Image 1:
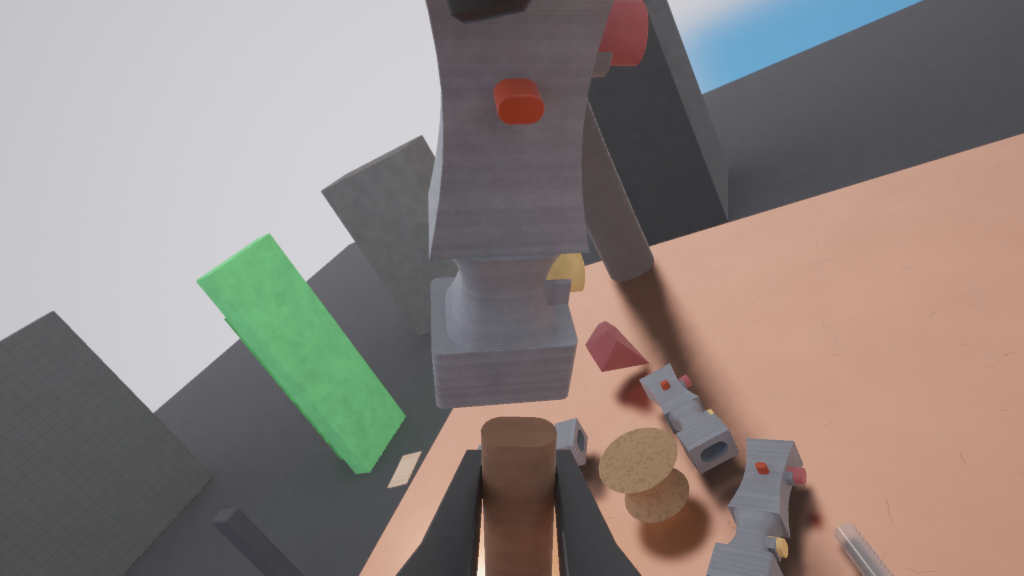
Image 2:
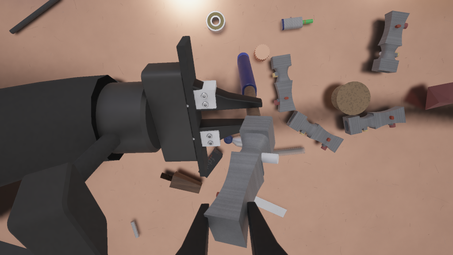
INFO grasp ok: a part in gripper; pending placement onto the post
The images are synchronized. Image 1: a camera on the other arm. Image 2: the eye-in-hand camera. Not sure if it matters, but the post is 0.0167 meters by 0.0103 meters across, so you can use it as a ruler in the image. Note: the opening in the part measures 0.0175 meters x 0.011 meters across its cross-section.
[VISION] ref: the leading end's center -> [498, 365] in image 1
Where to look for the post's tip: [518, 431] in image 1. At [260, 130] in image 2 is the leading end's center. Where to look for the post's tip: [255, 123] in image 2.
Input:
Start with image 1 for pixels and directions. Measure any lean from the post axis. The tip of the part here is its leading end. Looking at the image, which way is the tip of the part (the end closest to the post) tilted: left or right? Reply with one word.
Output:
left

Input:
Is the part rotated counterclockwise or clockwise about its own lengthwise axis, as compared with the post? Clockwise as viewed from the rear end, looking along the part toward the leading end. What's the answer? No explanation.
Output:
Counterclockwise

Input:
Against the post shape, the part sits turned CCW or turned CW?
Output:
CCW

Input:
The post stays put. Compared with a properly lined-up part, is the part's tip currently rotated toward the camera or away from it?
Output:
The tip is rotated 19.6° away from the camera.

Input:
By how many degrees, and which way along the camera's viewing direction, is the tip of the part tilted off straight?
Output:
19.6° away from the camera

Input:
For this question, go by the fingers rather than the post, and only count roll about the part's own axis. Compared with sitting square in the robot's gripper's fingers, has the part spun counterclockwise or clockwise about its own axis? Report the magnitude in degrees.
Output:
Counterclockwise, 10.7 degrees

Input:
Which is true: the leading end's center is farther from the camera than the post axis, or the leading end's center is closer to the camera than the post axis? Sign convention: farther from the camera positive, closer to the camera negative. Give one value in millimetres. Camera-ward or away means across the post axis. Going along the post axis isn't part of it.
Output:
+2.7

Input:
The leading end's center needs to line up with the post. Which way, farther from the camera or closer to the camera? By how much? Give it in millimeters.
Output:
Closer, 2.7 mm

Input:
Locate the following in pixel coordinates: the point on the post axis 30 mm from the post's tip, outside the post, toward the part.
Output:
[519, 307]

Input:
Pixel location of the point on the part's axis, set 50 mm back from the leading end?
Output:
[506, 156]

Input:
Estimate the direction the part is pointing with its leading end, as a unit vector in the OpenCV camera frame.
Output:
[-0.05, 0.74, 0.67]

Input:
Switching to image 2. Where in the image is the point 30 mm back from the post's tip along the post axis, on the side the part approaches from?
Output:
[259, 147]

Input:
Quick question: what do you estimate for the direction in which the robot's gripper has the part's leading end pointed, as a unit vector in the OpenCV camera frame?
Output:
[0.31, -0.60, 0.74]

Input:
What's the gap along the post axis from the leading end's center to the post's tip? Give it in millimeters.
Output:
15.1 mm

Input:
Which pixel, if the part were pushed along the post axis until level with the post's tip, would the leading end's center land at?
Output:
[258, 118]

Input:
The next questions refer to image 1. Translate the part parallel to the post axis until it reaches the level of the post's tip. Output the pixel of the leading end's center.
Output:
[499, 423]
